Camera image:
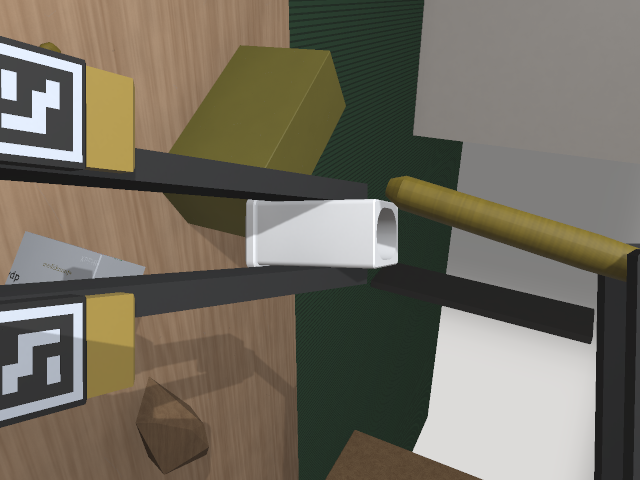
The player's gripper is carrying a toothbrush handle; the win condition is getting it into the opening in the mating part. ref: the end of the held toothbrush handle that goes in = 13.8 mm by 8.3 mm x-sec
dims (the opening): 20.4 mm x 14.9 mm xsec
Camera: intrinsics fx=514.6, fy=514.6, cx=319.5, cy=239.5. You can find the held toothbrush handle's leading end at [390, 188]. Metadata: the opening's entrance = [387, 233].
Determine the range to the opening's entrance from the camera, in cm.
14.9 cm

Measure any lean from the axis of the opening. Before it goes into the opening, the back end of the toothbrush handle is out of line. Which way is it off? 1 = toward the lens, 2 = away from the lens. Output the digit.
2

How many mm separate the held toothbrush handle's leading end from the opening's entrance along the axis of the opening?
3 mm

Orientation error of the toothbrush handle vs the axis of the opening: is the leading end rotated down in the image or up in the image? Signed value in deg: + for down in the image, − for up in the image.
-18.8

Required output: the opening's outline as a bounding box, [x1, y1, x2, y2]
[376, 207, 396, 260]

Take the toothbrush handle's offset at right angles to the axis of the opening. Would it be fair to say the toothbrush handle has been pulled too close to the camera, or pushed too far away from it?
pulled

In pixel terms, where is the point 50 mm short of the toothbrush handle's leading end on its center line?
[585, 250]

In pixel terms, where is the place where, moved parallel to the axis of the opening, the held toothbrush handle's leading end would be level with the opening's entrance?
[379, 189]

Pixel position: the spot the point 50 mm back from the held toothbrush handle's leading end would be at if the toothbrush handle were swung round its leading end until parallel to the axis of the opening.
[599, 181]

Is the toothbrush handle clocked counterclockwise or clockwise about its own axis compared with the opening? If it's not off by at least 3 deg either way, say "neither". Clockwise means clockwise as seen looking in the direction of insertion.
clockwise

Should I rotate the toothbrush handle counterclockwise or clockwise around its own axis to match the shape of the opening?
counterclockwise
